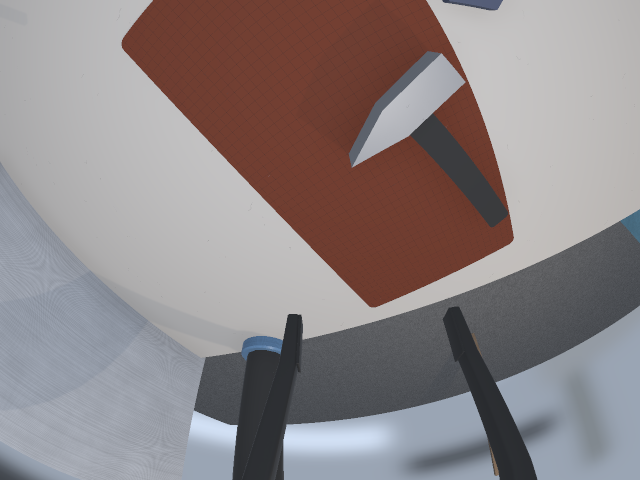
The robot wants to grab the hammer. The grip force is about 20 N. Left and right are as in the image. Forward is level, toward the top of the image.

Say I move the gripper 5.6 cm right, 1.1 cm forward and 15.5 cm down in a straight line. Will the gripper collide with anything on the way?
Yes.
